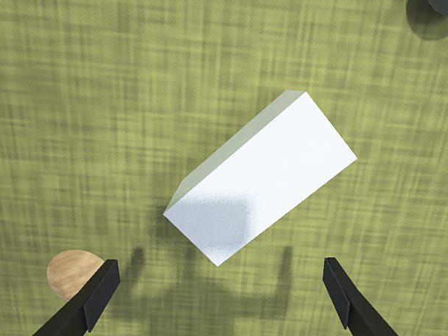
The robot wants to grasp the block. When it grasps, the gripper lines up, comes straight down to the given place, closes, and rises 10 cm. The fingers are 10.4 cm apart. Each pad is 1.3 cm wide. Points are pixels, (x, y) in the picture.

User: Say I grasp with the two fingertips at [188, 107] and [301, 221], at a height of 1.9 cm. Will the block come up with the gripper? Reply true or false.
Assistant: true
